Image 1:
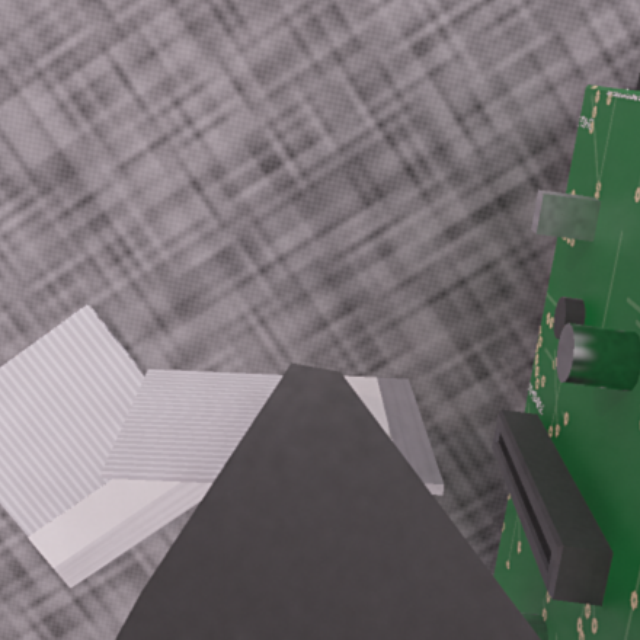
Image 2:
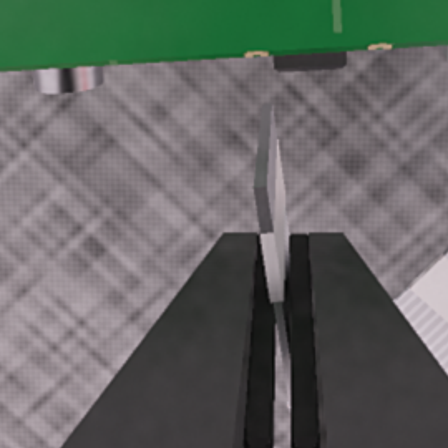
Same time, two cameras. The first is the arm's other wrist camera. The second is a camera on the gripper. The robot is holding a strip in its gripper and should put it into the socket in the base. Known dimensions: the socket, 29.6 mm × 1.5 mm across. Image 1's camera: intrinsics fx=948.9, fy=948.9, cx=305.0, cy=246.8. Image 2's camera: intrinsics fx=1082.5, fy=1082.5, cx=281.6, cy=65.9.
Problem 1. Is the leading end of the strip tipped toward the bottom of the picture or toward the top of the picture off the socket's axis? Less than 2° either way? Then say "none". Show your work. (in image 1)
Leading end at (423, 429)
30 mm back along its center line: (151, 417)
If it were straight, that would be at (154, 393)
The difference has a component of 24.4 px toward the bottom of the picture
At about 9.22 px/mm, that's 24.4 / 9.22 = 2.6 mm
Its rear end leans asin(2.6 / 30) = 5° that way, so its leading end points toward the top of the picture
Answer: up
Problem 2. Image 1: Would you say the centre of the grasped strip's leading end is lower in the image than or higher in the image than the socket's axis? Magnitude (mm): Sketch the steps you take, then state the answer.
Leading end at (423, 429), socket at (519, 489)
Gap along the axis ≈ 11.1 mm
Pushed straight in, it lands at (522, 442)
Its miss has a component of 47.0 px toward the top of the picture
Scale that way ≈ 9.29 px/mm
Offset = 47.0 / 9.29 = 5.1 mm
Answer: 5.1 mm higher
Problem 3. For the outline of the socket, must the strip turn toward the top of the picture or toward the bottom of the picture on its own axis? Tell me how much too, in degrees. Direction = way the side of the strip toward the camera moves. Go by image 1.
0°
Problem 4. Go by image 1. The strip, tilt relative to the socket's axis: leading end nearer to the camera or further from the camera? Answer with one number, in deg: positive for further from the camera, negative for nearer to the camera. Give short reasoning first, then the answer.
If it were straight, the strip would be seen about 82° from end-on
It's seen about 81° from end-on
Its rear end leans 82 - 81 = 1° nearer to the camera, so its leading end points further from the camera
Answer: 1
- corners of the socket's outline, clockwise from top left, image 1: (498, 429), (550, 553), (547, 568), (496, 441)
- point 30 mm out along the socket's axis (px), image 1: (247, 452)
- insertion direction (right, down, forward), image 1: [0.99, 0.13, -0.01]
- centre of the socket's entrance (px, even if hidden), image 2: (306, 26)
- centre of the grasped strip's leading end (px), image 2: (264, 139)
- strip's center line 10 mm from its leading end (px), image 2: (278, 239)
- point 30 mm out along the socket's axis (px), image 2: (323, 330)
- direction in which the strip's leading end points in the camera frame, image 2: [-0.14, -0.97, -0.19]
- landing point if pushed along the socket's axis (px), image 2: (256, 24)
